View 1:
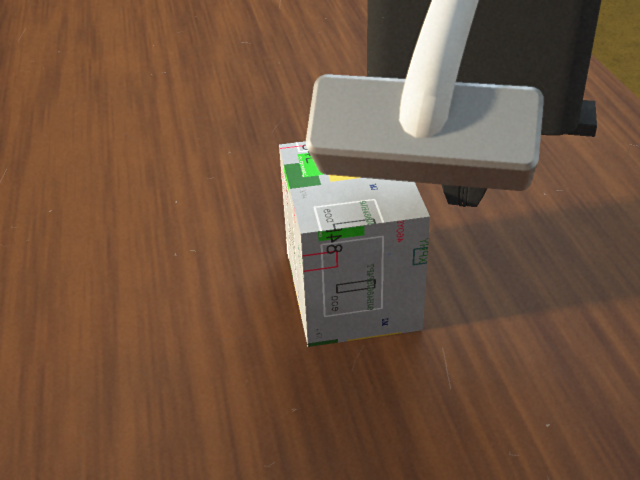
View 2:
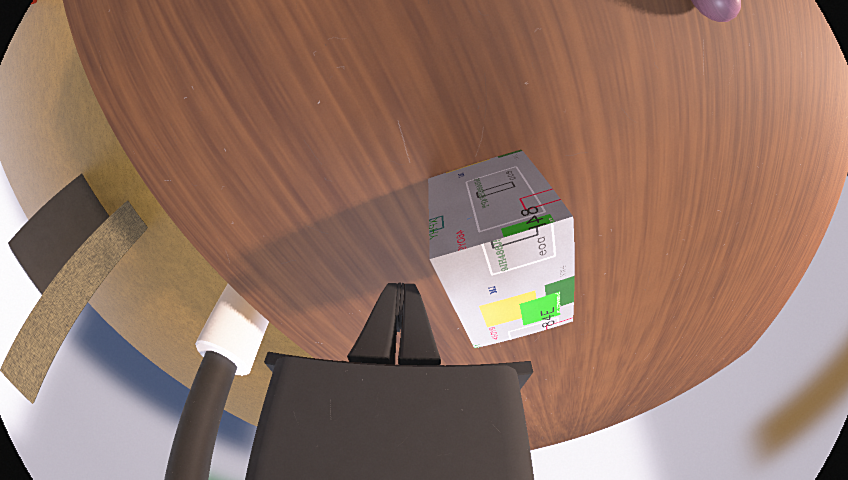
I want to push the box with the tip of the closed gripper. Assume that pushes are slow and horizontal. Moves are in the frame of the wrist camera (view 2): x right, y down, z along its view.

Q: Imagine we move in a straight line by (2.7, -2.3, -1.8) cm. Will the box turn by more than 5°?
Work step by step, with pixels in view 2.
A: The push goes from (401, 291) to (459, 248).
In view 2, it goes mostly right.
The center of mass is at (501, 248). Projected to the push's height, it's at (510, 276).
The push's line passes above the center of mass.
Pushing right, above the center of mass, turns it clockwise.
Answer: Yes.

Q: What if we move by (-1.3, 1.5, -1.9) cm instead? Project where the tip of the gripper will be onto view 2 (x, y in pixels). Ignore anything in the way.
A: (370, 330)

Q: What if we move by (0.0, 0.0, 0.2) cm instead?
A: (402, 291)

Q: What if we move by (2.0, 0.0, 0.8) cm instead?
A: (440, 289)

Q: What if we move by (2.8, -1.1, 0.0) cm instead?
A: (456, 269)

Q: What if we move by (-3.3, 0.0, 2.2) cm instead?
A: (350, 284)

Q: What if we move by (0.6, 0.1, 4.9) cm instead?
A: (416, 280)

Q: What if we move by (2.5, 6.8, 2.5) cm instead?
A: (444, 385)

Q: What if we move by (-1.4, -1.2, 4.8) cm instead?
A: (386, 262)
